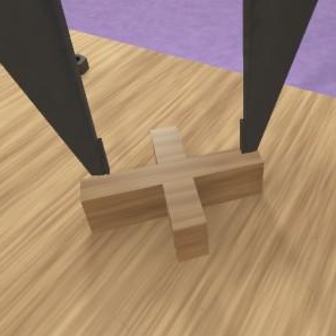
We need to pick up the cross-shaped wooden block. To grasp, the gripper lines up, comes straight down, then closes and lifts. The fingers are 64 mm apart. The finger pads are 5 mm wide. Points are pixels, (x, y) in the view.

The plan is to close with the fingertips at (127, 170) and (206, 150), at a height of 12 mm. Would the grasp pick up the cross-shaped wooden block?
Yes
